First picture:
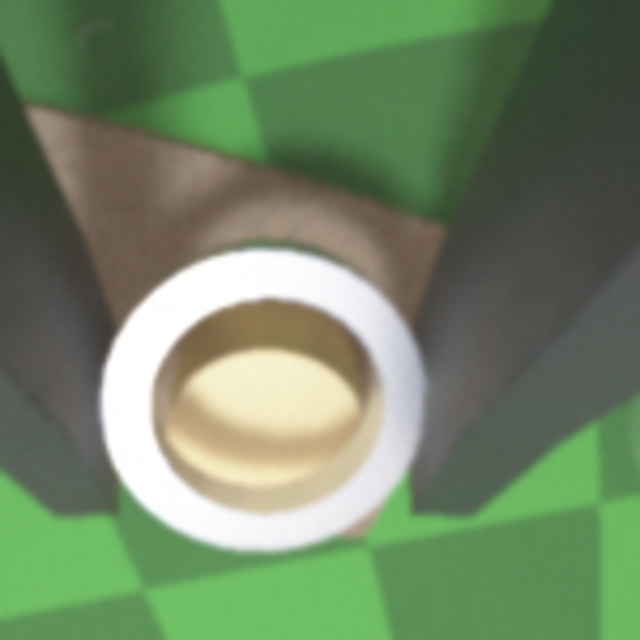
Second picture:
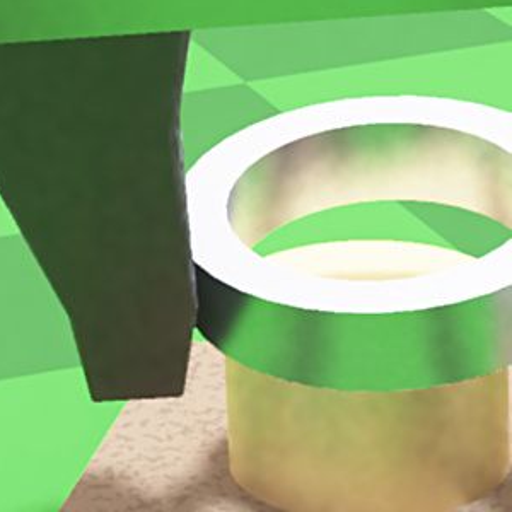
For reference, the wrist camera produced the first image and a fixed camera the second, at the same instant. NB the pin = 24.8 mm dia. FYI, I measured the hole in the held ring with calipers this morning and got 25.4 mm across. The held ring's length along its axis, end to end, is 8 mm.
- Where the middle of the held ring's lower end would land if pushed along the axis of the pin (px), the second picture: [386, 341]
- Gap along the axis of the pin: 5.8 mm
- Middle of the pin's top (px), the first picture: [265, 438]
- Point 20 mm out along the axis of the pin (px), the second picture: [356, 76]
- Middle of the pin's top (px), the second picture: [363, 291]
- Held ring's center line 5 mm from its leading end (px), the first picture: [264, 400]
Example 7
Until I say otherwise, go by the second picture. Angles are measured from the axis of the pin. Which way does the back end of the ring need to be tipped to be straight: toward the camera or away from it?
The back end needs to be tipped away from the camera.
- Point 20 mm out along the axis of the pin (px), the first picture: [266, 542]
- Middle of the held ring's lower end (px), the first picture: [262, 384]
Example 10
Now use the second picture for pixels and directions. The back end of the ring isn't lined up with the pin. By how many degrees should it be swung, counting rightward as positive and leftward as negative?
+2°
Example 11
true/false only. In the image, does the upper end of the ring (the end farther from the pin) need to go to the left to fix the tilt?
false
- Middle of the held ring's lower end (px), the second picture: [385, 278]
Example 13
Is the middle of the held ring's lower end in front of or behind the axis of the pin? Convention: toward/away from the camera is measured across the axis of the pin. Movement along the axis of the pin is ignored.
In front
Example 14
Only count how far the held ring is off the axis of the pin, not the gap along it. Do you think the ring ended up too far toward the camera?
Yes
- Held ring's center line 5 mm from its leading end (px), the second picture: [381, 227]
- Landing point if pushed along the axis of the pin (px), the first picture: [262, 359]
